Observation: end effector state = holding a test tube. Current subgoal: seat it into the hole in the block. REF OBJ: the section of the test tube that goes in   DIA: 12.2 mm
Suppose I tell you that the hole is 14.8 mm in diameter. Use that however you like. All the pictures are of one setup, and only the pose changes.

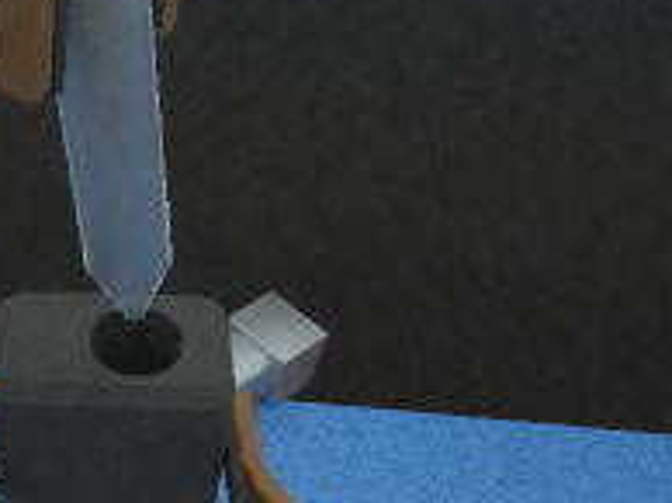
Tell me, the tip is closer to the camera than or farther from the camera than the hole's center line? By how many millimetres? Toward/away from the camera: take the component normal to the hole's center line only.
1.9 mm closer
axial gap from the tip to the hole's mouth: 8.1 mm

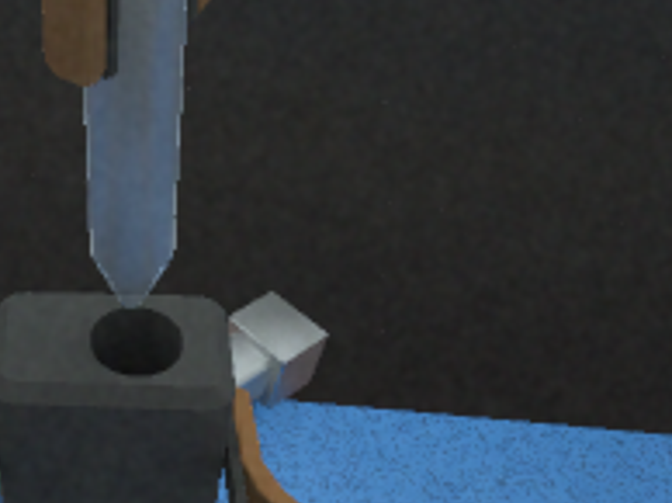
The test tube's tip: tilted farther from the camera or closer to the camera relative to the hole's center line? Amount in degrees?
1° closer
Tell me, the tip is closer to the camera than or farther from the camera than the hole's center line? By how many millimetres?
1.1 mm farther
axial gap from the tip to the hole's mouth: 7.3 mm

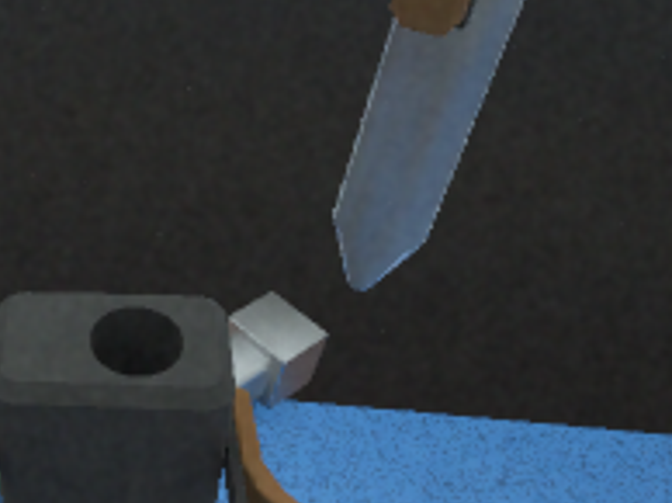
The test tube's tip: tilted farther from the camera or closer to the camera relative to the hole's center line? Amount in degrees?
2° closer
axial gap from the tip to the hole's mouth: 13.2 mm

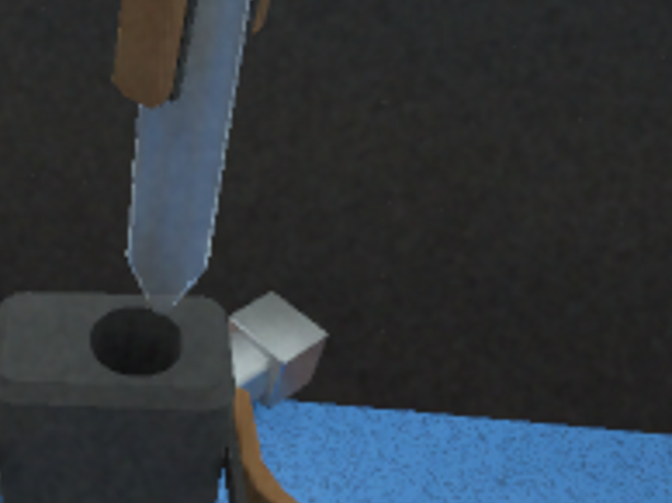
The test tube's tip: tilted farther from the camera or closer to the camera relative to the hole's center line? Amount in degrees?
1° closer
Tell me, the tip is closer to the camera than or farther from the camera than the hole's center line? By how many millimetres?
5.4 mm farther
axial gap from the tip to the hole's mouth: 2.2 mm

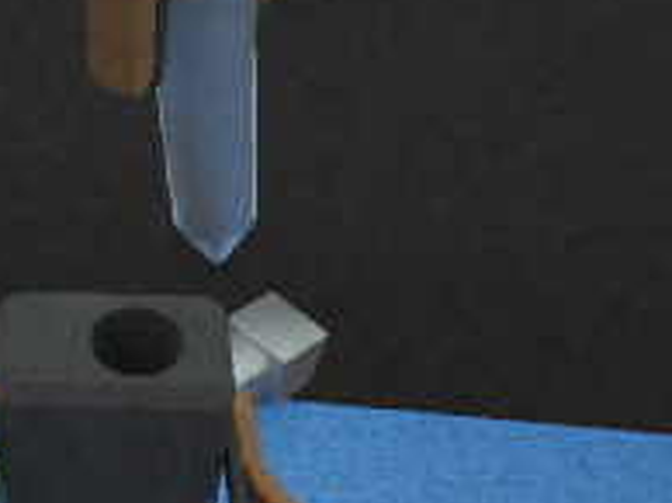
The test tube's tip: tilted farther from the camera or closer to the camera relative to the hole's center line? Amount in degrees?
12° farther
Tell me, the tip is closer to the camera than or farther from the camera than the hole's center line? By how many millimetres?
10.6 mm farther
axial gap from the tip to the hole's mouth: 10.2 mm

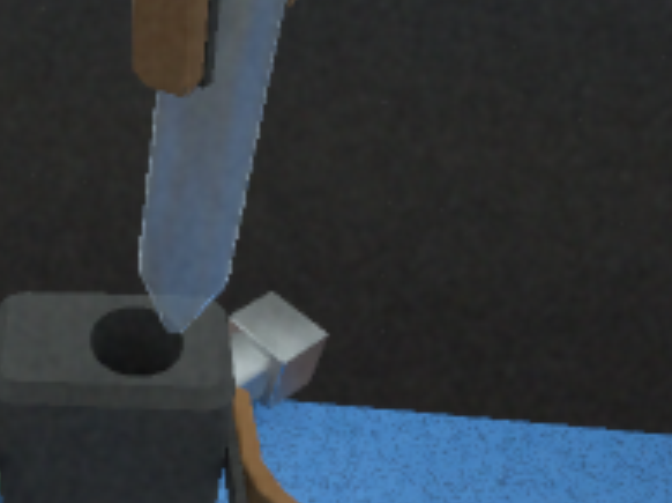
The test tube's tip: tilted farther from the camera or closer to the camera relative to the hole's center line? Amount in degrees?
1° closer
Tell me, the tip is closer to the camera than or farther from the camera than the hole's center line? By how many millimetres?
6.2 mm closer
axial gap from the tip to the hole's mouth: 10.5 mm

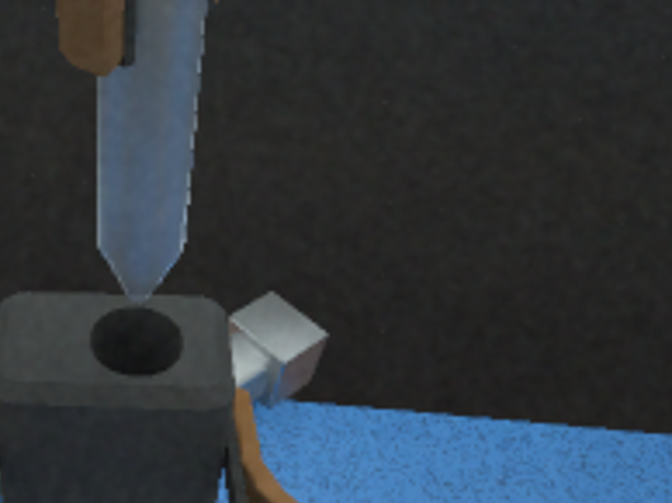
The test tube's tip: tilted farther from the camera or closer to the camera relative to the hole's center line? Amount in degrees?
0°
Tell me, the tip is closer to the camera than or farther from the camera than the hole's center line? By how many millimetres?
0.0 mm
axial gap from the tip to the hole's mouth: 9.9 mm

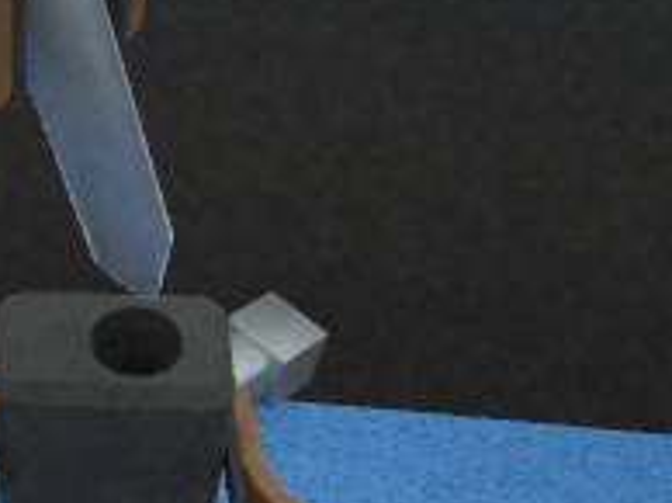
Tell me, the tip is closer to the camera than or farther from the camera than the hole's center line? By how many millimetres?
3.7 mm farther
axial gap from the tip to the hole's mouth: 6.5 mm
